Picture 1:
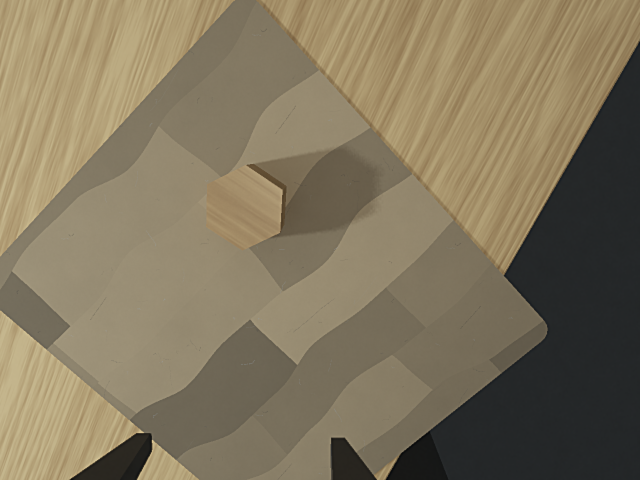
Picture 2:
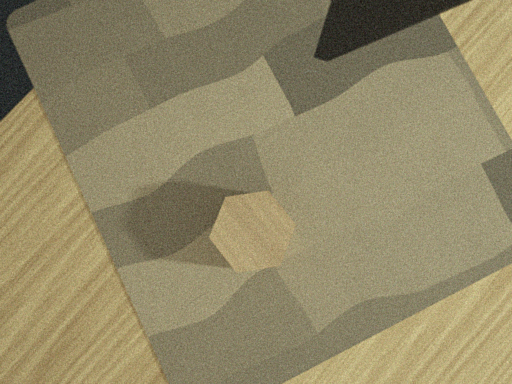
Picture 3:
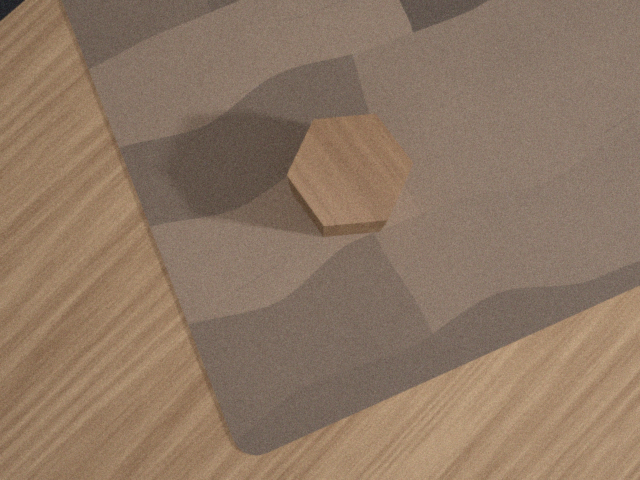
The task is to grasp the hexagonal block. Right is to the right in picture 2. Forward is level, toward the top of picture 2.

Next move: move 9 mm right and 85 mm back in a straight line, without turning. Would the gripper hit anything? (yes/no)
no
